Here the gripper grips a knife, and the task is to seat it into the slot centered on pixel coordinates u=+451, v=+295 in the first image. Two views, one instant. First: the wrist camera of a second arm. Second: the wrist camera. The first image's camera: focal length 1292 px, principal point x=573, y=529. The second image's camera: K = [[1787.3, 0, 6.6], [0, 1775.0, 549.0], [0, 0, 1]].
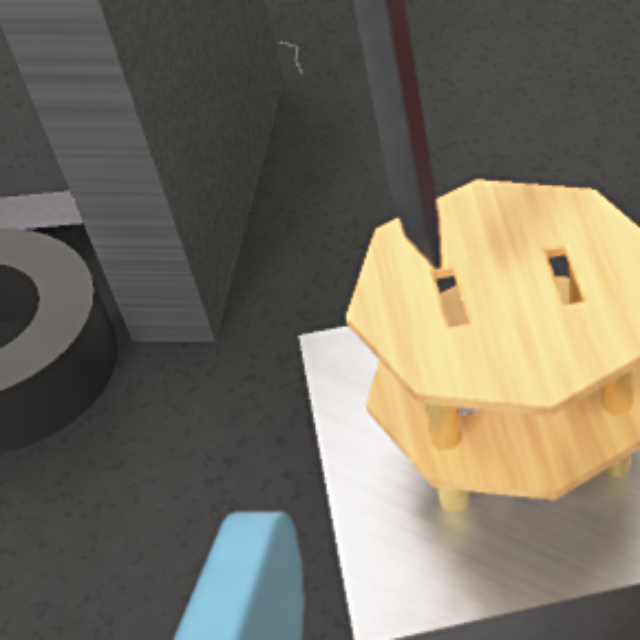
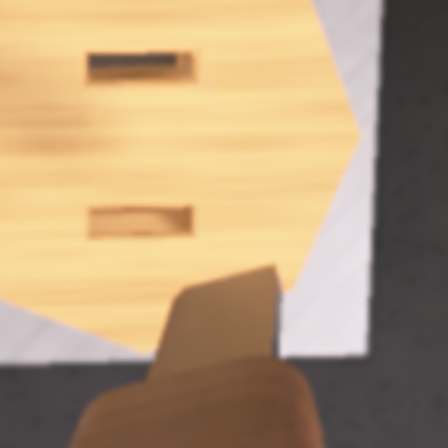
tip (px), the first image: x=422, y=251
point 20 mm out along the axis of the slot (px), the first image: x=437, y=189
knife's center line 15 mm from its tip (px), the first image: x=404, y=151
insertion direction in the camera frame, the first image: [0.01, 0.58, 0.81]
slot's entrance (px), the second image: x=141, y=221
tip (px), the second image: x=230, y=279
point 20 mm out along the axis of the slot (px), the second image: x=157, y=250
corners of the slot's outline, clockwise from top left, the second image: x=89, y=209, x=194, y=206, x=193, y=233, x=89, y=236
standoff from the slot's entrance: 16.9 mm
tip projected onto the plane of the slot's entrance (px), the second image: x=211, y=253
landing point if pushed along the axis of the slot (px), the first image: x=435, y=338

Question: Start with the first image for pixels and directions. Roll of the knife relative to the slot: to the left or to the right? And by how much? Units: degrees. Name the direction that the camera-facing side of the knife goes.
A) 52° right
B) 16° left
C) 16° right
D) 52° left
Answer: C

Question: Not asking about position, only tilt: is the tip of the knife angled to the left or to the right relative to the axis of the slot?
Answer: right

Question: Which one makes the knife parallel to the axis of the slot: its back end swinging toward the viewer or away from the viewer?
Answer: toward

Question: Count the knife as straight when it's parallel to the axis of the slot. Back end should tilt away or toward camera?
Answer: toward

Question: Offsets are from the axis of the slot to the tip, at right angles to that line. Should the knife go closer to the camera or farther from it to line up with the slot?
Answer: Farther

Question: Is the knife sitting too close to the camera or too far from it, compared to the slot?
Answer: Too close

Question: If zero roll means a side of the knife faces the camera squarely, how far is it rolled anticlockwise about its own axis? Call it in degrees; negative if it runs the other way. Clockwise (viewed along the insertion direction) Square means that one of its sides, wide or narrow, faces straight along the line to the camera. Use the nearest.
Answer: 19

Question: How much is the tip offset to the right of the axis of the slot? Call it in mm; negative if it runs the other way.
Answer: -3.1

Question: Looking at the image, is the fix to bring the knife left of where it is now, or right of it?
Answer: The fix is to bring it right.
